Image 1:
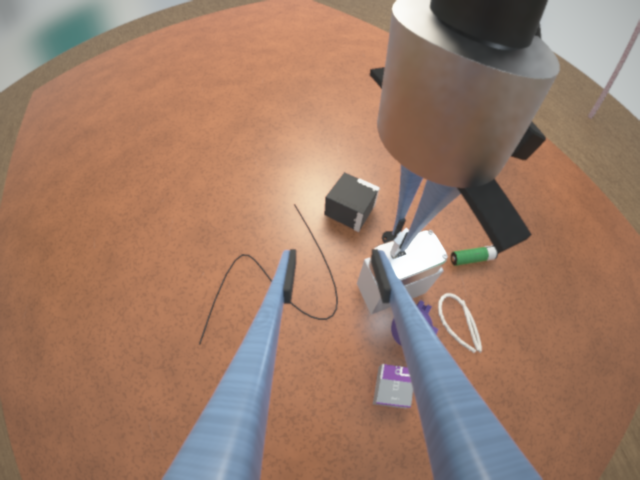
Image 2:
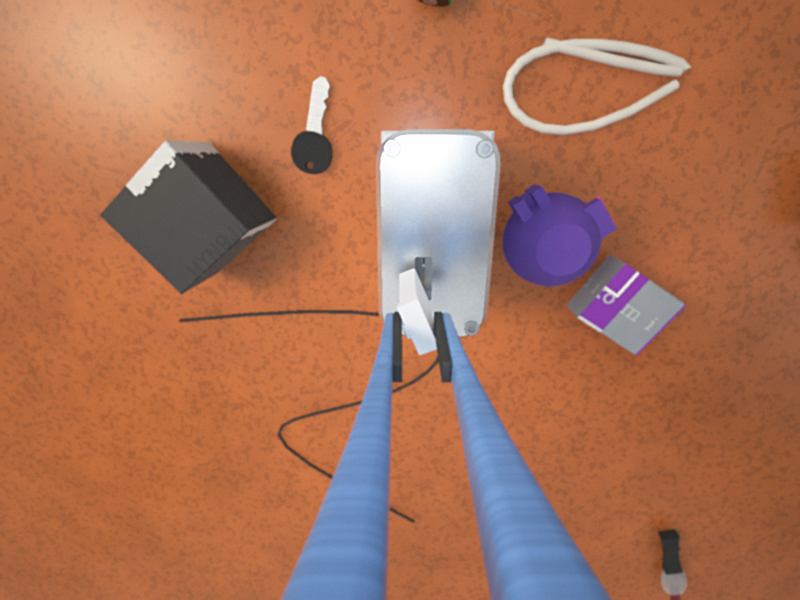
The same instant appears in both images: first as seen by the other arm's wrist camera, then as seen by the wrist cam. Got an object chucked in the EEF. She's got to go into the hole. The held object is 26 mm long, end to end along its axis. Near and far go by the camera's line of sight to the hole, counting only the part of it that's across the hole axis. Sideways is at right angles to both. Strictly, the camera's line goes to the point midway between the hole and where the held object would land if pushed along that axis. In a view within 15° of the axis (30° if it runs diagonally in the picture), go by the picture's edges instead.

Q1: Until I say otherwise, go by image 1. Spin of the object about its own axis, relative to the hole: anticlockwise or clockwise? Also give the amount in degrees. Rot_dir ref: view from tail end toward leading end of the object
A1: 23° anticlockwise
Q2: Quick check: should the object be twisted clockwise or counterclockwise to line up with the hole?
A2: clockwise
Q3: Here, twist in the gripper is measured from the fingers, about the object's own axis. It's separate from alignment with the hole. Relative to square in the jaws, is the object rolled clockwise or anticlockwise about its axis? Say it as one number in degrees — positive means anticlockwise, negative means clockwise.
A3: +23
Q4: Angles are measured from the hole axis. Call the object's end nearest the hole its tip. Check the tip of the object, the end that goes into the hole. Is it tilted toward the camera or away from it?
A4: Away from it
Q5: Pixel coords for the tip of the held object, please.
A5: (396, 249)
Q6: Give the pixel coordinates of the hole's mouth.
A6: (398, 254)
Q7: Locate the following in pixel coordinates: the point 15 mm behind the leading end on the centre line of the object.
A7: (400, 242)
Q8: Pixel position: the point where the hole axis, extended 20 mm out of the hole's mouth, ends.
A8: (404, 242)
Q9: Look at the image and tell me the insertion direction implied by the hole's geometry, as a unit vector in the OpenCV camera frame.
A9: [-0.03, 0.53, 0.85]
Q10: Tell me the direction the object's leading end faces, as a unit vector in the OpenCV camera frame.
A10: [0.02, 0.45, 0.89]
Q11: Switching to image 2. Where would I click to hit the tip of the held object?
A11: (415, 290)
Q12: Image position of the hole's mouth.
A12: (423, 279)
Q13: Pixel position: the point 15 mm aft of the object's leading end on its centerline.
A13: (417, 310)
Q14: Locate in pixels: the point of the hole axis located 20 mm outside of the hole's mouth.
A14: (422, 299)
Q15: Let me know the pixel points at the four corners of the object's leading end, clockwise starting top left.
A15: (399, 273), (414, 267), (430, 305), (416, 311)
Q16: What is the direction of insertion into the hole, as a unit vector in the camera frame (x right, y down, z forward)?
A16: [0.07, -0.36, 0.93]
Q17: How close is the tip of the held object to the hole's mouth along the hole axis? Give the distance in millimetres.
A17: 5.3 mm
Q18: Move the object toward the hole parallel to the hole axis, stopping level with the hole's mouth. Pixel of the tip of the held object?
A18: (415, 285)
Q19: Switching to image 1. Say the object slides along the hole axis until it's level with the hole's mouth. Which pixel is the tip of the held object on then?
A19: (395, 252)
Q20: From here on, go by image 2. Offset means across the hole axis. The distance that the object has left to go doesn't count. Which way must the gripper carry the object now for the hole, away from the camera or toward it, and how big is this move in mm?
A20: Toward the camera, 2.3 mm.
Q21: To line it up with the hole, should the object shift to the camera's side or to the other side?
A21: the camera's side
